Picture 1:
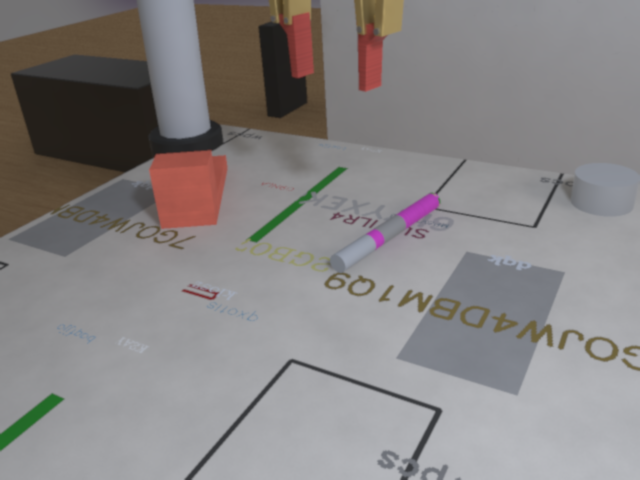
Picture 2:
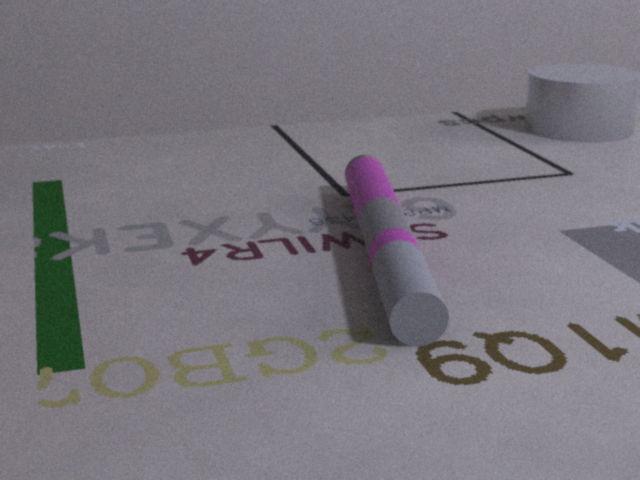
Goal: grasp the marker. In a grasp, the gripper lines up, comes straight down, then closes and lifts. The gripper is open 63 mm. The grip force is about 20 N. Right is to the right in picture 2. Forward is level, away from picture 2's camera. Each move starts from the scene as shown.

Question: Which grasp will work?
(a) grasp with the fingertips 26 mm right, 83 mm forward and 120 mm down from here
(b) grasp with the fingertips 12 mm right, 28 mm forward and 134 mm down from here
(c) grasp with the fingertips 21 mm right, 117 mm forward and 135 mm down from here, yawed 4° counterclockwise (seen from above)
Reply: (b)

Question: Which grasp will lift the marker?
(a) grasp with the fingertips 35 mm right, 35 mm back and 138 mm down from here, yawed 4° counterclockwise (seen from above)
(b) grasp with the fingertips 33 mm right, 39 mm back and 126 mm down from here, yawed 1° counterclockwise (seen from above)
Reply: (a)

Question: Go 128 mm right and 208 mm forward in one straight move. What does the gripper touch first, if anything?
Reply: Nothing

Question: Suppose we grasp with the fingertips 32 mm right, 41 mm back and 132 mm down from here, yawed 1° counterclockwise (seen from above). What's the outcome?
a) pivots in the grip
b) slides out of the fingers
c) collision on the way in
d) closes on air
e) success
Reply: e

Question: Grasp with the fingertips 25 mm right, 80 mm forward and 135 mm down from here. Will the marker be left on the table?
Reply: No

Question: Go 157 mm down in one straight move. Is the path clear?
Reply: No.

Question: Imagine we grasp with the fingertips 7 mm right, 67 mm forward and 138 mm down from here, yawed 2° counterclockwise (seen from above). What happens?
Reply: It's held firmly, and lifts cleanly.

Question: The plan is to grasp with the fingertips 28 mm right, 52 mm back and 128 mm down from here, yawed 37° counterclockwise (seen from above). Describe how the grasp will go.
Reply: A finger catches its edge, and pushes it aside.

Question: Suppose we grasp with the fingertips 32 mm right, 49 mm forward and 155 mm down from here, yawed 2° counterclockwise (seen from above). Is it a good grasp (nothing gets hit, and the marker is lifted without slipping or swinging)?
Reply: No

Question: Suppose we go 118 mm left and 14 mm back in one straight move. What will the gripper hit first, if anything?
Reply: Nothing
